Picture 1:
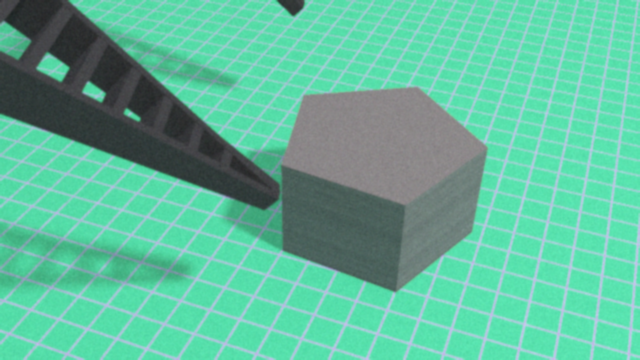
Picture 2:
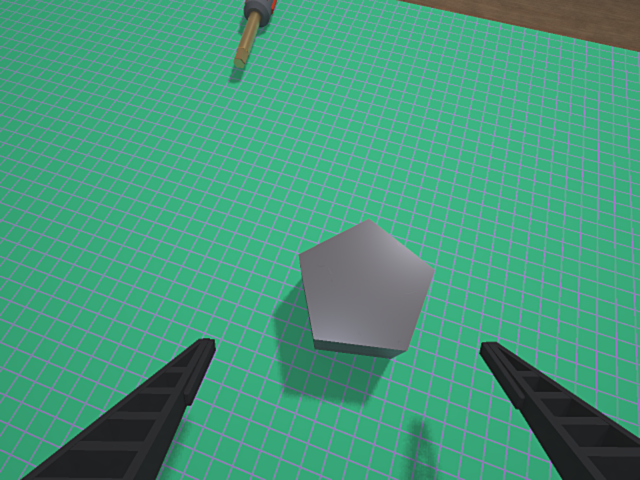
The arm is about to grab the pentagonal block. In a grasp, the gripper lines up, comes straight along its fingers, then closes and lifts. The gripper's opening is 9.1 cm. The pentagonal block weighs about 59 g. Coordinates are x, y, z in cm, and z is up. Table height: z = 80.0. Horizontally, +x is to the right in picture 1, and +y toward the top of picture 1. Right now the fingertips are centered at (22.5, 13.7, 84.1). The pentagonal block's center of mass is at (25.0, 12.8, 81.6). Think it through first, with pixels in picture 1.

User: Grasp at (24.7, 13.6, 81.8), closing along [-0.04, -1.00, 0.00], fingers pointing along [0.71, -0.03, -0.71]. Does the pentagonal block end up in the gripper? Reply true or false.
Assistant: Open fingertips: (366, 264) and (365, 76)
Their height above the table: 1.8 cm
Way in: clear.
The fingers overlap it by 2.1 cm from their tips.
Width at the pads: 4.8 cm
Once gripped, the pads press on it about 20° from head-on.
Weight: about 59 g
Center of mass: (375, 180)
The pads can hold that.
Answer: true
